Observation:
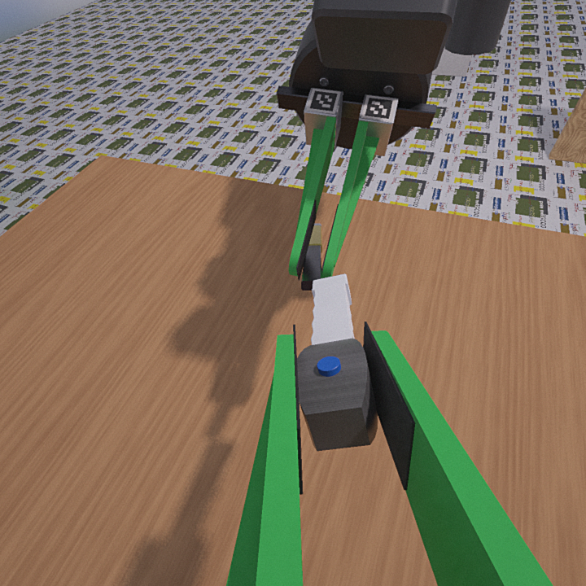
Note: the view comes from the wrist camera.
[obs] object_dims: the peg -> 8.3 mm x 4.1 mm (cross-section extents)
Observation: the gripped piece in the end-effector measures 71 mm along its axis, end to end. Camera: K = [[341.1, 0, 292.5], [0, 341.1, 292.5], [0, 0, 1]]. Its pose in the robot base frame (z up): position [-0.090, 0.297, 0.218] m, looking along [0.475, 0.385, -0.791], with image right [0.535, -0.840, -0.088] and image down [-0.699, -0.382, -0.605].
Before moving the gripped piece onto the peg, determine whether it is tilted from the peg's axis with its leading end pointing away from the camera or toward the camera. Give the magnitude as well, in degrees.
toward, 3°

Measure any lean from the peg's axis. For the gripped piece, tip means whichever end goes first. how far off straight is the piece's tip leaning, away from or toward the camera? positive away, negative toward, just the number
-3°

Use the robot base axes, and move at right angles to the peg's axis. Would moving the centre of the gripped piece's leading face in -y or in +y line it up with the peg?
+y

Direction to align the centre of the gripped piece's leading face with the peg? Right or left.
left

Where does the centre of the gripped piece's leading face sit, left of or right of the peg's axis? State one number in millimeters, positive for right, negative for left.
7.7

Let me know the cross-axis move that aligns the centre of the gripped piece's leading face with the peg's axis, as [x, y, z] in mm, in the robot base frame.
[-3.9, 6.7, 0.1]

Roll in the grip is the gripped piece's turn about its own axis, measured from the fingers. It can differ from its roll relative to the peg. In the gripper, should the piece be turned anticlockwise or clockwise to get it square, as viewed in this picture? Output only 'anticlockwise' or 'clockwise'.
clockwise

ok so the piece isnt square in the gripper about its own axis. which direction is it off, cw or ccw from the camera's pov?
ccw

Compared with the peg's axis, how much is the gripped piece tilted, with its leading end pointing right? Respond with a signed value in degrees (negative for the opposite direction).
1

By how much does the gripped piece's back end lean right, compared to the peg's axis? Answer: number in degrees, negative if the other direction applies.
-1

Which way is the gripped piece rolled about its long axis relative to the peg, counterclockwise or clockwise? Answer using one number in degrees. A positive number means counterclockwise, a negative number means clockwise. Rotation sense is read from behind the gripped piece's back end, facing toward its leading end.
12

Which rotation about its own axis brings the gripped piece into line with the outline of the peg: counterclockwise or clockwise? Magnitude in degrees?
clockwise, 12°

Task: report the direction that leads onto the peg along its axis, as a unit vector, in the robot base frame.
[0.73, 0.44, -0.52]

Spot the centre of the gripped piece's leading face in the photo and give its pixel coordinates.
(331, 287)

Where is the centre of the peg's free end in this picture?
(311, 285)

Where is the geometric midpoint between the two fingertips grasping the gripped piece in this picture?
(329, 348)

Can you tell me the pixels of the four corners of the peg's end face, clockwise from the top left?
(301, 280), (322, 280), (322, 290), (301, 290)

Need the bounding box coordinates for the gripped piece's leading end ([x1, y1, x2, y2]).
[312, 273, 350, 300]

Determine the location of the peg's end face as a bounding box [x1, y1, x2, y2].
[301, 280, 322, 290]

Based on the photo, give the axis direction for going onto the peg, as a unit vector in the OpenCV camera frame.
[0.07, -0.37, 0.93]

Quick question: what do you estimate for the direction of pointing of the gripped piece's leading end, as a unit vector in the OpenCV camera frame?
[0.08, -0.42, 0.90]

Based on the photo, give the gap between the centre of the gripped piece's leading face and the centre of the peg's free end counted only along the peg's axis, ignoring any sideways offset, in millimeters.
2.2 mm

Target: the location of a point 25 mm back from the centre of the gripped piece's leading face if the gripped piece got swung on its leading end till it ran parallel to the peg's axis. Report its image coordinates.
(334, 314)

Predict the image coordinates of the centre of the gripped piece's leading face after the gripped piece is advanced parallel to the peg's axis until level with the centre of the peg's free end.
(331, 285)

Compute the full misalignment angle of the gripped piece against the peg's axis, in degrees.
3°
